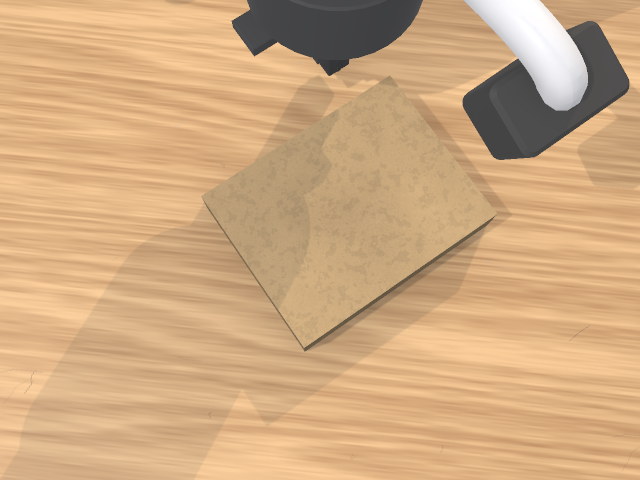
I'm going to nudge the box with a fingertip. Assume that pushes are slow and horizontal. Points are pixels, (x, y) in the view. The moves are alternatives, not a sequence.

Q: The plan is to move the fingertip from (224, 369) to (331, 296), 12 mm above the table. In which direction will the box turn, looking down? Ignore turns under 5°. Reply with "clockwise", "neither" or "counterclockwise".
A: counterclockwise

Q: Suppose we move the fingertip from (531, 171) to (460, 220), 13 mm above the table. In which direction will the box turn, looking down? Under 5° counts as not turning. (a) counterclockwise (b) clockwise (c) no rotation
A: b

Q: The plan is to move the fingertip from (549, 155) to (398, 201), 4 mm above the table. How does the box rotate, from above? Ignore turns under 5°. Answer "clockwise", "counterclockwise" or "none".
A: none
